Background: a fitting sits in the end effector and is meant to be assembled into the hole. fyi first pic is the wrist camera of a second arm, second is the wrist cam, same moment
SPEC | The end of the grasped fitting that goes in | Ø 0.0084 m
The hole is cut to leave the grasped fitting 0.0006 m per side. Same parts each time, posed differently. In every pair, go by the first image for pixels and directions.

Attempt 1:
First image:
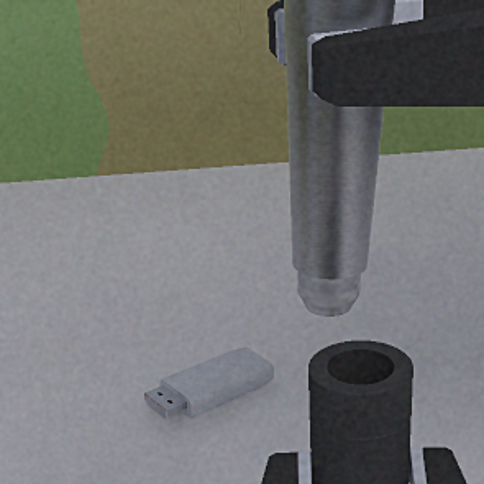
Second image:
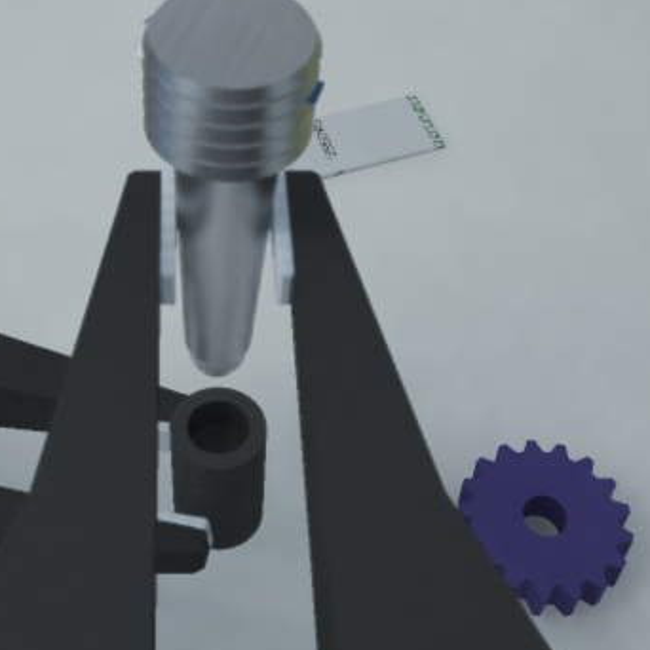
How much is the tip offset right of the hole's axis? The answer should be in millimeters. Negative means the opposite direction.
-4.4

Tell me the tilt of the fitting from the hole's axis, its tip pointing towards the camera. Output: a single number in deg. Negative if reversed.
3

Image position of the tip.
(328, 306)

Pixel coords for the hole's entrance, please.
(360, 366)

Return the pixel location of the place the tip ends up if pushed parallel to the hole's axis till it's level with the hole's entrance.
(329, 372)

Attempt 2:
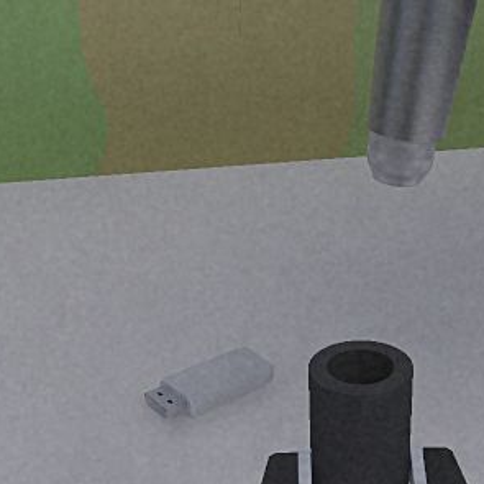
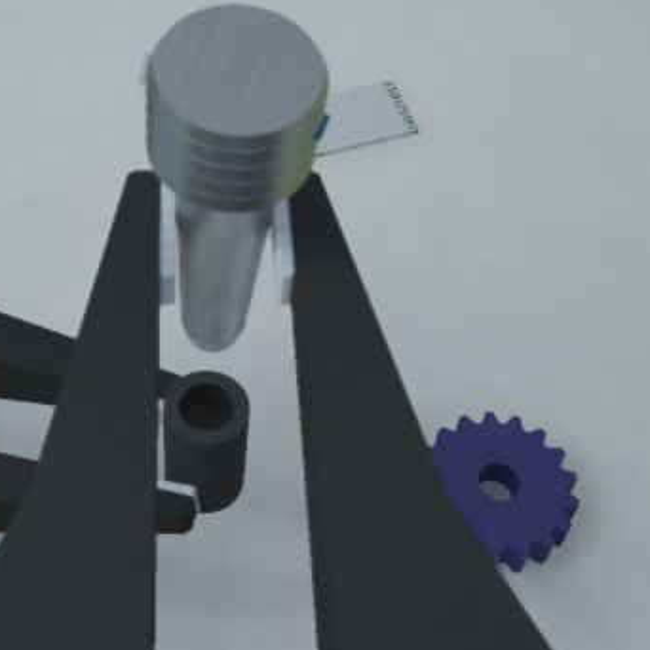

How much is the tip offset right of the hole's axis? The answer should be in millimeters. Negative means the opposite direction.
4.3

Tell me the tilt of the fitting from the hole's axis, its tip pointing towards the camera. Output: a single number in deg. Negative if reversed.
4

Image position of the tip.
(396, 179)

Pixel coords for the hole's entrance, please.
(360, 366)

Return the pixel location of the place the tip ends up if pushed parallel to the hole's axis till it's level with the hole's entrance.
(390, 360)
